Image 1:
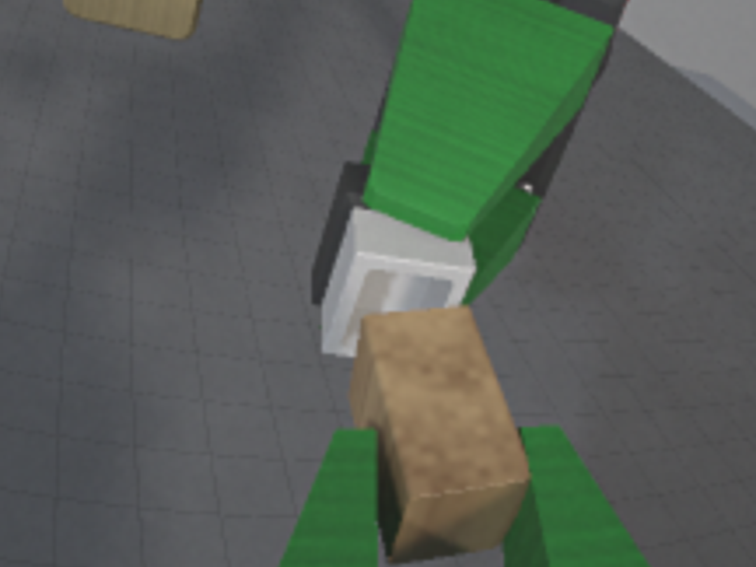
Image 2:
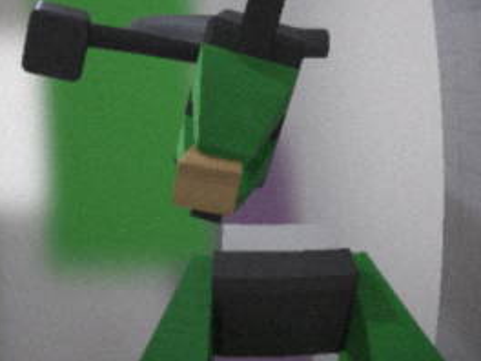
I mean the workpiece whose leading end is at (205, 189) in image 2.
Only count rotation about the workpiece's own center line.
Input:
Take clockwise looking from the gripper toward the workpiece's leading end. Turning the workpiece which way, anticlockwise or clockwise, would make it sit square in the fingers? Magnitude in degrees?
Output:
6° anticlockwise

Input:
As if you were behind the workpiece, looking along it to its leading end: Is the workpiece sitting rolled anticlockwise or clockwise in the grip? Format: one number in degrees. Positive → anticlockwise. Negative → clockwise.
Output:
-6

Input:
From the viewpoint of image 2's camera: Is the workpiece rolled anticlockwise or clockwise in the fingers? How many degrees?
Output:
6° anticlockwise
